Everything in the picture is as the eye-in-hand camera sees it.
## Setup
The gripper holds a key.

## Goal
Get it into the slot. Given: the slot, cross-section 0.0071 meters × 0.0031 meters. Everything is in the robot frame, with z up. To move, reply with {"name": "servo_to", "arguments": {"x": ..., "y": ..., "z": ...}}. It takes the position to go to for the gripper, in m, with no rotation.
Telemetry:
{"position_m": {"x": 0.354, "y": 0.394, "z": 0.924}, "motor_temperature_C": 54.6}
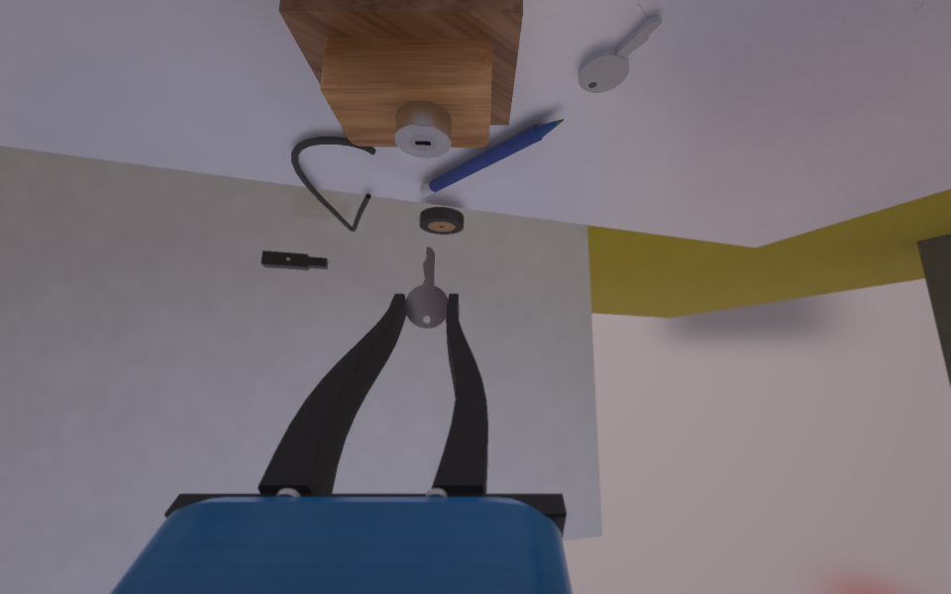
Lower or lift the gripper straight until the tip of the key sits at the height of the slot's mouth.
{"name": "servo_to", "arguments": {"x": 0.354, "y": 0.394, "z": 0.886}}
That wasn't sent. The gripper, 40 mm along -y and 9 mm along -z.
{"name": "servo_to", "arguments": {"x": 0.354, "y": 0.354, "z": 0.915}}
